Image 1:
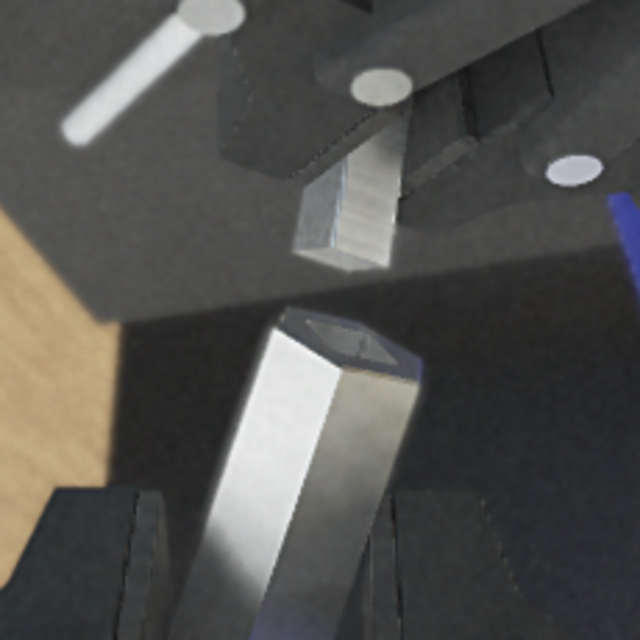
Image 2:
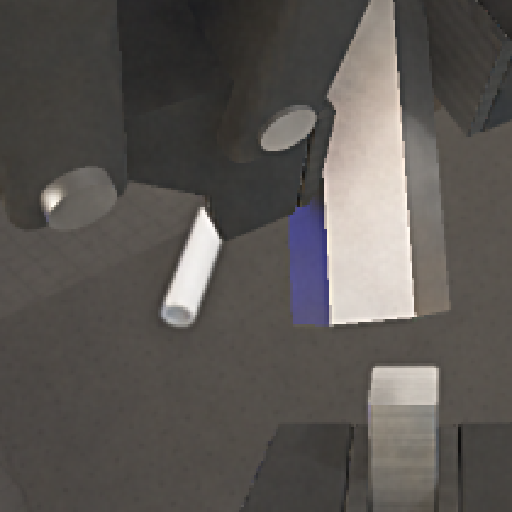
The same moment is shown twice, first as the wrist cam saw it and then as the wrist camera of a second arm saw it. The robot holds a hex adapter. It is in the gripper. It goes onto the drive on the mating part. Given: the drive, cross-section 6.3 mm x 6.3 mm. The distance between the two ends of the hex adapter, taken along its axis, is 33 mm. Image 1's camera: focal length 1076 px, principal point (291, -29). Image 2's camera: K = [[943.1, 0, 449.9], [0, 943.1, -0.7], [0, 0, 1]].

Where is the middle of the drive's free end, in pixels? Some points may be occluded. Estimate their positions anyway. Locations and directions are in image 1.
(339, 259)
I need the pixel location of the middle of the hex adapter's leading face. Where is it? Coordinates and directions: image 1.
(351, 342)
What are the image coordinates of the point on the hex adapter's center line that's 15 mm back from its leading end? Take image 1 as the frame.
(294, 508)
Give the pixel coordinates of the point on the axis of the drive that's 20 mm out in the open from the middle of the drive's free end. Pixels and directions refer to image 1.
(296, 511)
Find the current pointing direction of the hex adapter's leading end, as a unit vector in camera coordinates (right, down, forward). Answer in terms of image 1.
[0.33, -0.94, 0.02]
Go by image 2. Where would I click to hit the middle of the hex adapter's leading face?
(372, 320)
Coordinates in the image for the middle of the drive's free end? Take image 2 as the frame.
(404, 385)
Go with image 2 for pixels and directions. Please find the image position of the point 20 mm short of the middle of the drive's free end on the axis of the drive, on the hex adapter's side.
(402, 183)
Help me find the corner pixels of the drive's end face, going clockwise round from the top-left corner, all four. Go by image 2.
(373, 367), (437, 367), (437, 404), (367, 405)
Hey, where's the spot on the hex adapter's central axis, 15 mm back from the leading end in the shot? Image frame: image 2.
(362, 160)
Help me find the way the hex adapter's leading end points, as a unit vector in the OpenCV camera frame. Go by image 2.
[0.08, 0.96, -0.26]
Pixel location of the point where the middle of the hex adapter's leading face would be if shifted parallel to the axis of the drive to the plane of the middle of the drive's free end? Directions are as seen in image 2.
(372, 382)
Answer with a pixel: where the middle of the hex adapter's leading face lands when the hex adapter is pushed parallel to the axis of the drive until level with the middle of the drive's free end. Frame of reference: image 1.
(362, 269)
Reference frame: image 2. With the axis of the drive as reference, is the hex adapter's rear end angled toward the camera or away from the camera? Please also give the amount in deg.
25° away
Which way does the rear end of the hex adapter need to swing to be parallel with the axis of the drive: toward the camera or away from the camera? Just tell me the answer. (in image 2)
toward
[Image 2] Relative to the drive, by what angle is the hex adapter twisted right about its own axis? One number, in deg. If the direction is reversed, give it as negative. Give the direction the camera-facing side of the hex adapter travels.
6
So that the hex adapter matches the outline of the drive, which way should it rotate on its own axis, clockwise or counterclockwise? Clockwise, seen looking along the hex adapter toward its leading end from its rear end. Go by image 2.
clockwise
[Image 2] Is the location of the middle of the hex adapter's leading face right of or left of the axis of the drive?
left
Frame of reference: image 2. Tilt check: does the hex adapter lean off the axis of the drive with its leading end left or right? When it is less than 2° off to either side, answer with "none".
right
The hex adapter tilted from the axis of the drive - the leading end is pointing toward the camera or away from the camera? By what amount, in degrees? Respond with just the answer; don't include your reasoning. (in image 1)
23° toward
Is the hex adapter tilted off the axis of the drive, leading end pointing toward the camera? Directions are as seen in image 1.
yes
